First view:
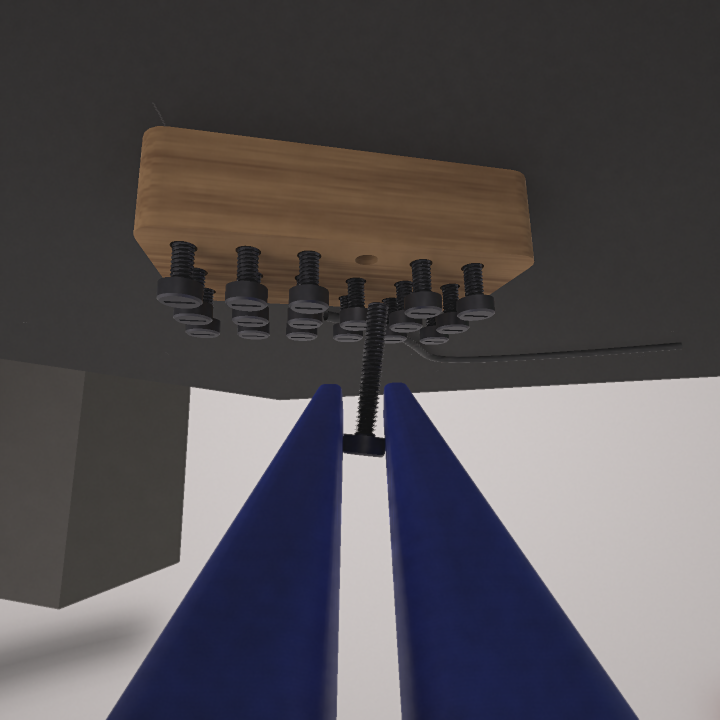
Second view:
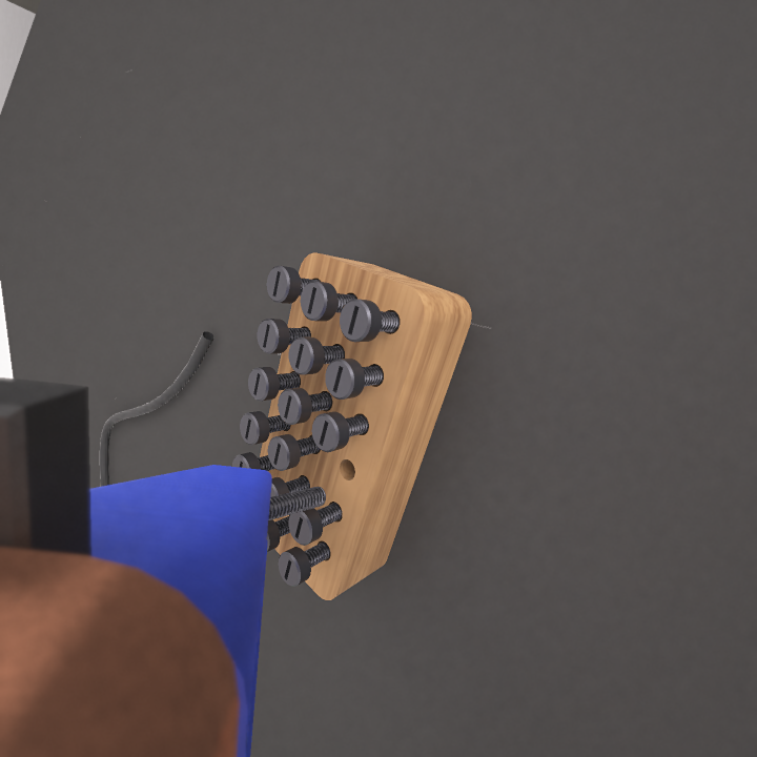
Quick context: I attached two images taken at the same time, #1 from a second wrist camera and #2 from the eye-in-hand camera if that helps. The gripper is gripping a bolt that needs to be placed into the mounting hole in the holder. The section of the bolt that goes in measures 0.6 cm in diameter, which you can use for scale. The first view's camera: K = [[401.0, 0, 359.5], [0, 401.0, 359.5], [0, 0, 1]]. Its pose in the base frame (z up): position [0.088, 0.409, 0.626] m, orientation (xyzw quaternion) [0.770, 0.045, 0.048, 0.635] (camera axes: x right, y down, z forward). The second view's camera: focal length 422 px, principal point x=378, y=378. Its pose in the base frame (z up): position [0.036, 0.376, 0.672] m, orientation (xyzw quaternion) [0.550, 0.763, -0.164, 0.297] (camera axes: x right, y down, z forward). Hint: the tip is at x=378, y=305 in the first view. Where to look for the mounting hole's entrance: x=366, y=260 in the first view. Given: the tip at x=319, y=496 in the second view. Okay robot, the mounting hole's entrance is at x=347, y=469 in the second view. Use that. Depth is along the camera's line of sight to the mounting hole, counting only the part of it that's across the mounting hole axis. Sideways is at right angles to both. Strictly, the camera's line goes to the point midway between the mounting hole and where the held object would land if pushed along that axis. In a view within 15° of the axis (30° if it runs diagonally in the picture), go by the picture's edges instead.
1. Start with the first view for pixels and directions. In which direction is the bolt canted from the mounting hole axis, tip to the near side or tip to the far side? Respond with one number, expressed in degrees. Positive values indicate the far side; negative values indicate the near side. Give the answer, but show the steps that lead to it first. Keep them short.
If it were straight, the bolt would be seen about 71° from end-on
It's seen about 70° from end-on
Its rear end leans 71 - 70 = 1° to the near side, so its tip points to the far side
Answer: 1

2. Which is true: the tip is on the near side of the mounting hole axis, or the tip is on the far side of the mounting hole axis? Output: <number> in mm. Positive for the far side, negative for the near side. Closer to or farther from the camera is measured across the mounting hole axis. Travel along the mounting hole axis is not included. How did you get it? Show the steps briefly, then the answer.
The first view: tip at x=378, y=305, mounting hole at x=366, y=260
The second view: tip at x=319, y=496, mounting hole at x=347, y=469
Let g be the gap along the axis, d the offset away from the first view's camera, and s the offset to the right in the first view
s ≈ 3.1 mm
In the first view it looks 12.6 mm out along the axis: 0.91 g + 0.42 d - 0.01 s = 12.6
In the second view it looks 4.6 mm across the axis (down is positive): -0.53 d + 0.85 s = 4.6
Solving: g = 15.6 mm, d = -3.7 mm
Answer: -3.7
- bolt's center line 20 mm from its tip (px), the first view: x=371, y=374
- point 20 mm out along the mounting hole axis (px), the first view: x=368, y=324
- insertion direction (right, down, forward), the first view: [-0.02, -0.98, 0.19]
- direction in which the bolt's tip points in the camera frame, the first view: [0.11, -0.97, 0.21]
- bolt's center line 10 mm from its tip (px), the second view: x=294, y=502
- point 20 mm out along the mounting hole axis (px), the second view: x=300, y=486
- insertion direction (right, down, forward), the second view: [0.63, -0.08, 0.77]
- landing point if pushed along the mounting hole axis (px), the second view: x=354, y=482
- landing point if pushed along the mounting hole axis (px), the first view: x=376, y=254
